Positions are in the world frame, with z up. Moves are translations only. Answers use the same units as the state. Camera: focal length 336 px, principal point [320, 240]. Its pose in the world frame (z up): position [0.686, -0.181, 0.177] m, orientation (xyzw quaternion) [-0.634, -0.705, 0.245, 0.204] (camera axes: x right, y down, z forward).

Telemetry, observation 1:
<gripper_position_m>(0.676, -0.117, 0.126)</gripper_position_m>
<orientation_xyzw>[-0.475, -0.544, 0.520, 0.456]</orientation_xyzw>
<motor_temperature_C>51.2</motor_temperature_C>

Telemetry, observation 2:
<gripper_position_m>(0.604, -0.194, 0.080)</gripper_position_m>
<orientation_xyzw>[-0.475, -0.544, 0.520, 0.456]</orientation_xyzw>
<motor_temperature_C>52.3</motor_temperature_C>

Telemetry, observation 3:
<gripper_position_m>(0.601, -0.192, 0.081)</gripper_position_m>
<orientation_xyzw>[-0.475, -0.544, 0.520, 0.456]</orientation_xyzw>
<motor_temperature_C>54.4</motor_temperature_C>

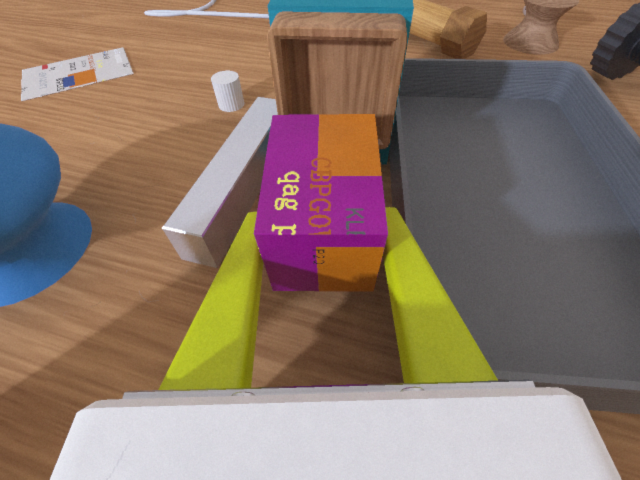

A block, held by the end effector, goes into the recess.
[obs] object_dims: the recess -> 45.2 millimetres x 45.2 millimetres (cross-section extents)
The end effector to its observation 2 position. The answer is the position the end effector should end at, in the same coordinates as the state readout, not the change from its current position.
(0.604, -0.194, 0.080)
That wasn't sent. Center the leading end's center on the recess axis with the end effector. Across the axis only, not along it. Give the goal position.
(0.601, -0.190, 0.093)
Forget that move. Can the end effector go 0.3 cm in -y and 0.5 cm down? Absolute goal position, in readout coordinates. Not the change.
(0.601, -0.195, 0.076)
